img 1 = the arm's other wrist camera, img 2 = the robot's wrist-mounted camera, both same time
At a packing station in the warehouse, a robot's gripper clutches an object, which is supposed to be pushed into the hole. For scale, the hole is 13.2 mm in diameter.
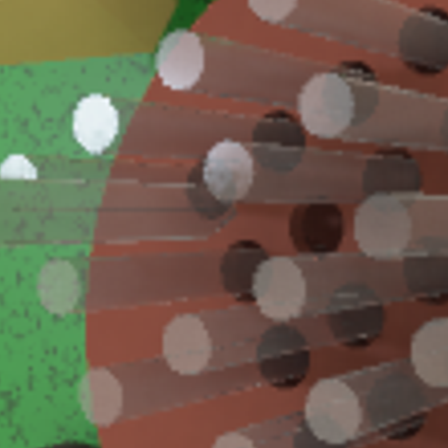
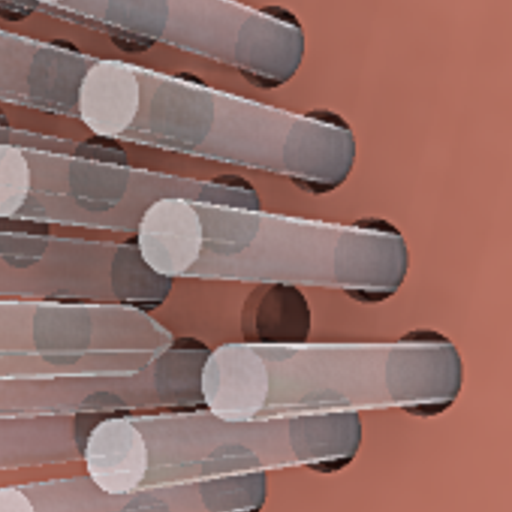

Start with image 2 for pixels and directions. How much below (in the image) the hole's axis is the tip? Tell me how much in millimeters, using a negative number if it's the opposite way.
3
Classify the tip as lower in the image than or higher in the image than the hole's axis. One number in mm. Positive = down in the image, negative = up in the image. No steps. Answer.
3
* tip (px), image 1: [232, 211]
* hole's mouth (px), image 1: [316, 227]
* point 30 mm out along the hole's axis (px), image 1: [218, 229]
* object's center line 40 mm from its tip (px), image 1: [49, 211]
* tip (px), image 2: [167, 340]
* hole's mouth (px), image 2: [275, 320]
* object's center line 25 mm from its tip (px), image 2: [38, 340]
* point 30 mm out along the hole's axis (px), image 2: [154, 317]
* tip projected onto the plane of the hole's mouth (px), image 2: [273, 340]
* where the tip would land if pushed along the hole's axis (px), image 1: [317, 211]
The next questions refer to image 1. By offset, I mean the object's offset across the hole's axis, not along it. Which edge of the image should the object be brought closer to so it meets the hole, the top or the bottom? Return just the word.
bottom
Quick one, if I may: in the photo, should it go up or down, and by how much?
Down, 3 mm
